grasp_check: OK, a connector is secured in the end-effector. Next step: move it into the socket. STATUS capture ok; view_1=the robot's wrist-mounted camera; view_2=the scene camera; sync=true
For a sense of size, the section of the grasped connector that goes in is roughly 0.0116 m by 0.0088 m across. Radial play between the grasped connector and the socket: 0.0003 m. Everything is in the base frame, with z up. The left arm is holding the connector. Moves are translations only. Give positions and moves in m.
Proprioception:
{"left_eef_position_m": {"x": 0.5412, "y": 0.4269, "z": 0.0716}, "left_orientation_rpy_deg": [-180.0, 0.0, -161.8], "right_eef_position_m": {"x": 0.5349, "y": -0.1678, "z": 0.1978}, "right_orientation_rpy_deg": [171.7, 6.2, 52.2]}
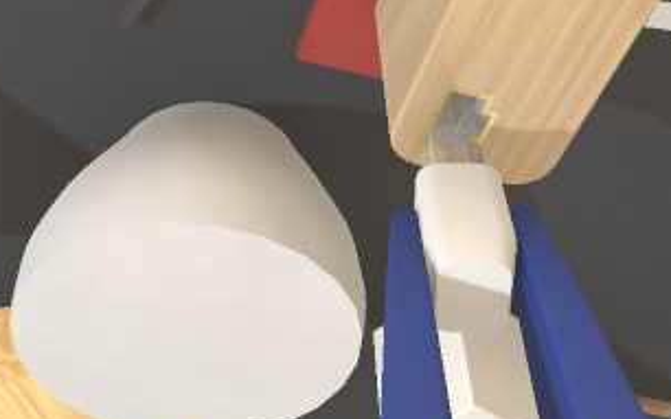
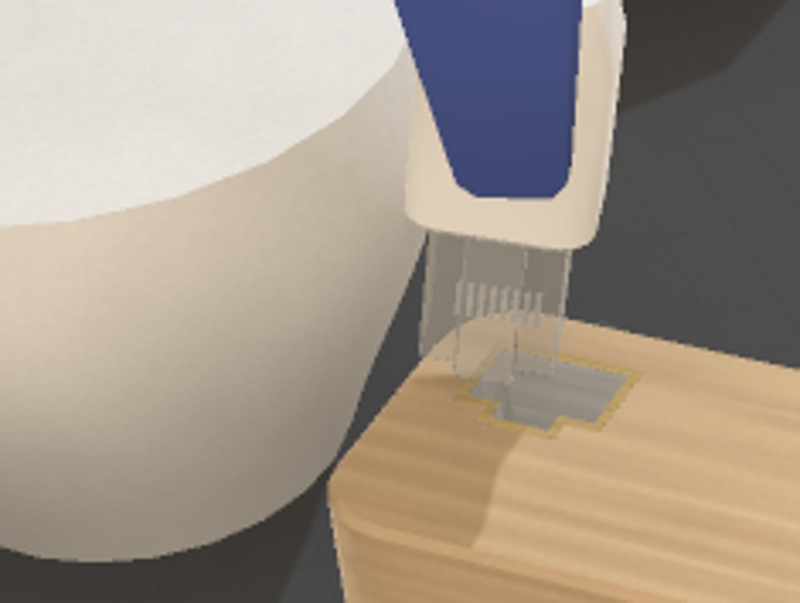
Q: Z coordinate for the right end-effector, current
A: 0.1978
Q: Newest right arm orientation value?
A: [171.7, 6.2, 52.2]
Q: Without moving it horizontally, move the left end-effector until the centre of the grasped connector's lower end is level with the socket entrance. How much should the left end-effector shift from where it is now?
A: {"x": 0.0000, "y": 0.0000, "z": -0.0029}
